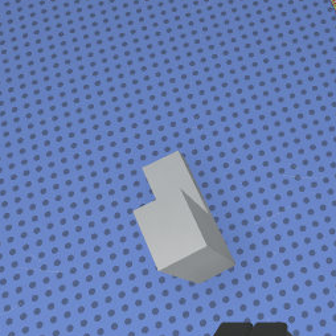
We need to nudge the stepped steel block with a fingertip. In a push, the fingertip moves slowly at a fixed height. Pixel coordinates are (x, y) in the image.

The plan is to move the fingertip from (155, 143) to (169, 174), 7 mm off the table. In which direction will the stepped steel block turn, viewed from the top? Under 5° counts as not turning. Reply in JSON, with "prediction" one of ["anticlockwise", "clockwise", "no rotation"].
{"prediction": "no rotation"}
